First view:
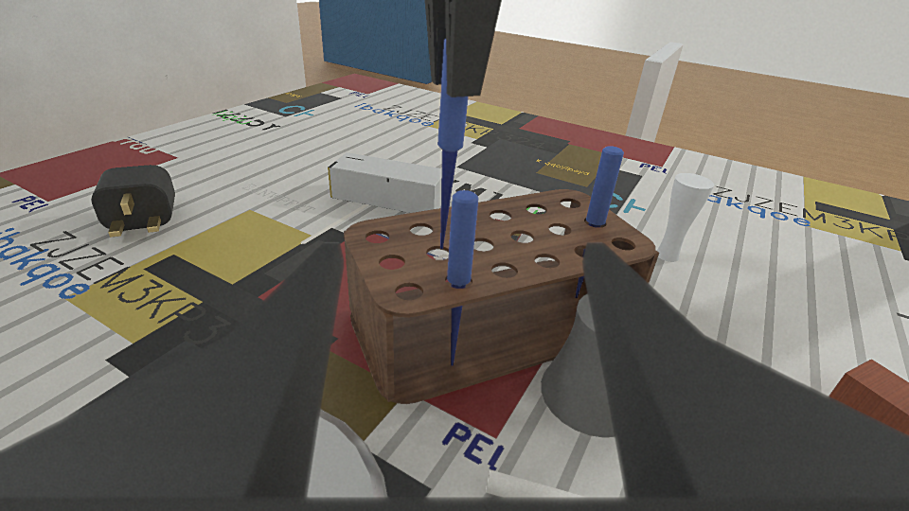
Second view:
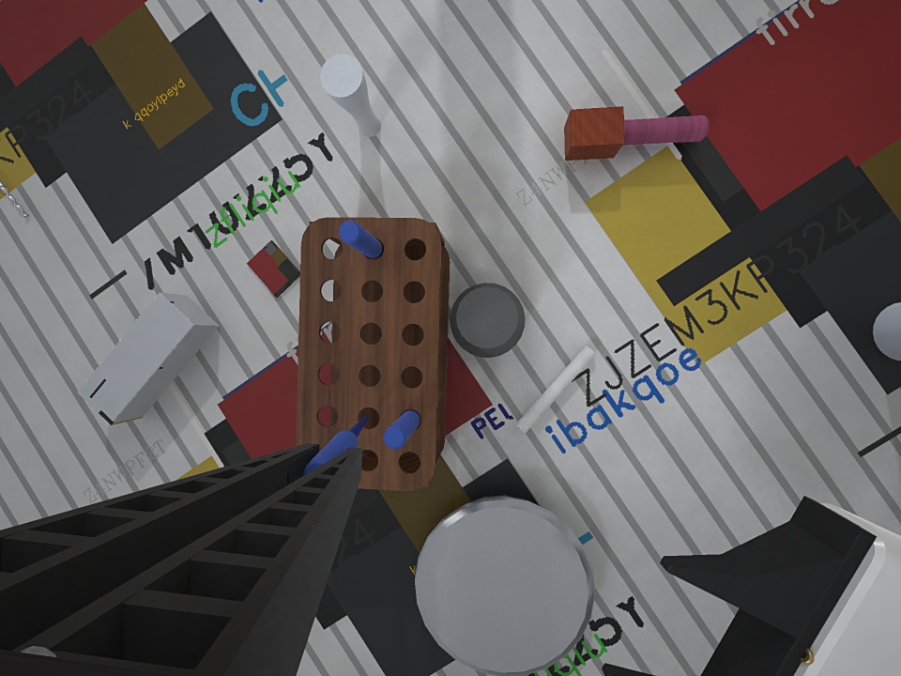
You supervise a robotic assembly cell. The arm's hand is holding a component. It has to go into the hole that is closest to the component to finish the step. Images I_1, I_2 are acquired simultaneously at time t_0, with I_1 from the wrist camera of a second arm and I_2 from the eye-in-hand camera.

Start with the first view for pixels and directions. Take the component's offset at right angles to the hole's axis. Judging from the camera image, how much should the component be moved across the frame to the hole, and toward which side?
1.3 mm toward the left
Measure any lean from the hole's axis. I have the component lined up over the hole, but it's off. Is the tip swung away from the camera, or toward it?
Away from the camera.
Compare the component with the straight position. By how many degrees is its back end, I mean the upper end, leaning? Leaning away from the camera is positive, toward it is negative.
-5.7°
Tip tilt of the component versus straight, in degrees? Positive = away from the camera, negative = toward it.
+5.7°
